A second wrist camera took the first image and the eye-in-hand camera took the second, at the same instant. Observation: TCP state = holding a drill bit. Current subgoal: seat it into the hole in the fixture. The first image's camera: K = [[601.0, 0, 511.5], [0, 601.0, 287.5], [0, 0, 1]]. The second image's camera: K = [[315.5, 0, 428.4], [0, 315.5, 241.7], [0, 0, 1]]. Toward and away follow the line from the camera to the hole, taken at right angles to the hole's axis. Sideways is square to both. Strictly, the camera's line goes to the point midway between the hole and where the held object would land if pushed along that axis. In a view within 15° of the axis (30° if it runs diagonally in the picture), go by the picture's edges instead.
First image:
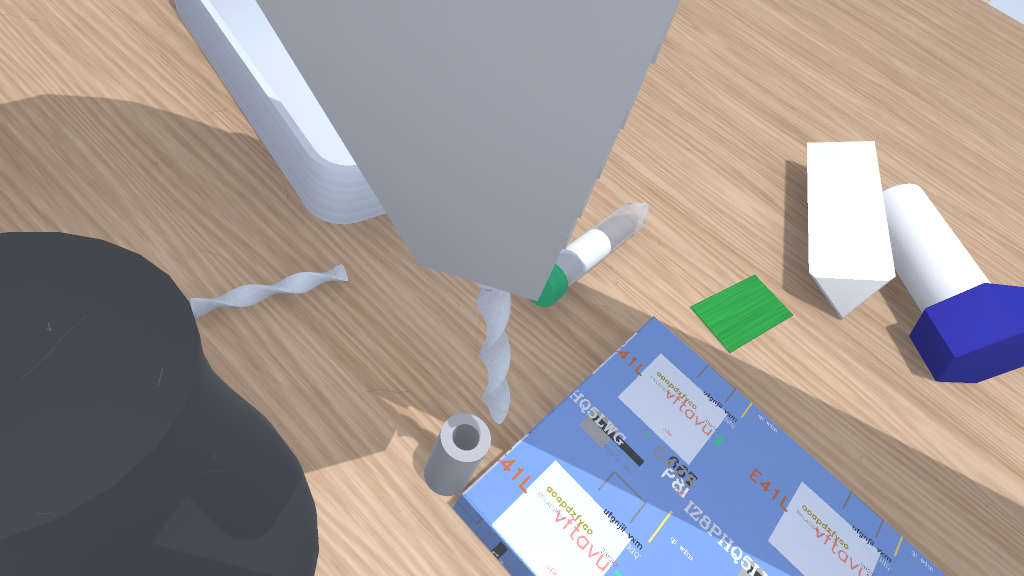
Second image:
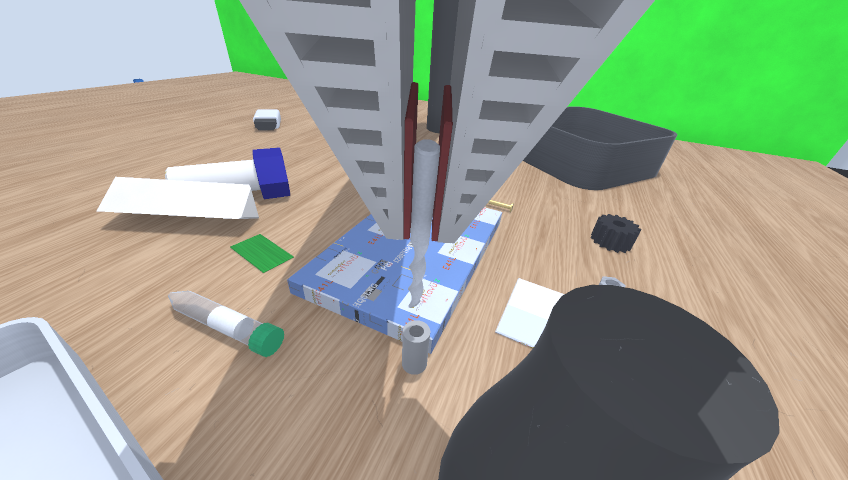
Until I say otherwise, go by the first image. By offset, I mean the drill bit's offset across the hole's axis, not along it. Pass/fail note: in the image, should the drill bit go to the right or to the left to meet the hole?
To the left
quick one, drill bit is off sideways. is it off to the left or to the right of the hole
to the right
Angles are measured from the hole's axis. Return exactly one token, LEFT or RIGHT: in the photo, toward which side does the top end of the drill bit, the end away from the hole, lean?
LEFT
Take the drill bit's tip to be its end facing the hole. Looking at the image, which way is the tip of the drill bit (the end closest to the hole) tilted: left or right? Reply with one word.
right
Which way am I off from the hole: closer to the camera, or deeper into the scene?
Deeper into the scene.
